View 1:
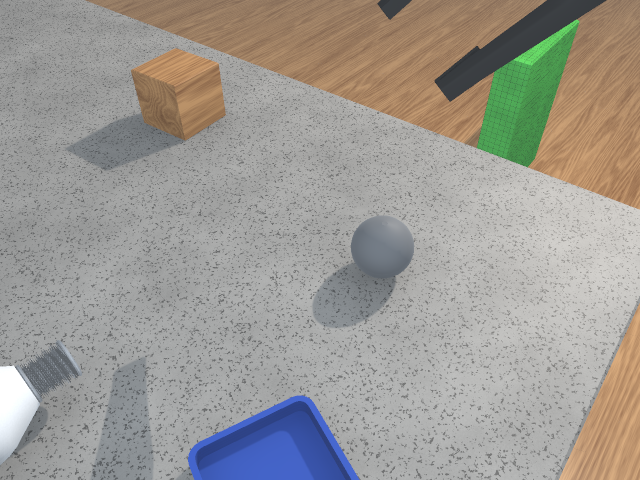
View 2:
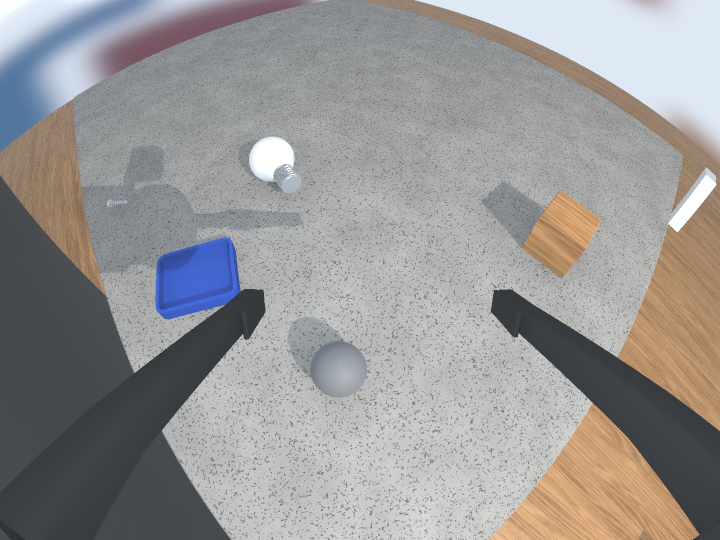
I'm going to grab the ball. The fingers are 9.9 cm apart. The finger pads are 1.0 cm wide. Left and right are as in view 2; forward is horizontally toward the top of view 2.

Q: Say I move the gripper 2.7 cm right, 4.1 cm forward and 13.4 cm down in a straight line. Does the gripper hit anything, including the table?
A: Yes.
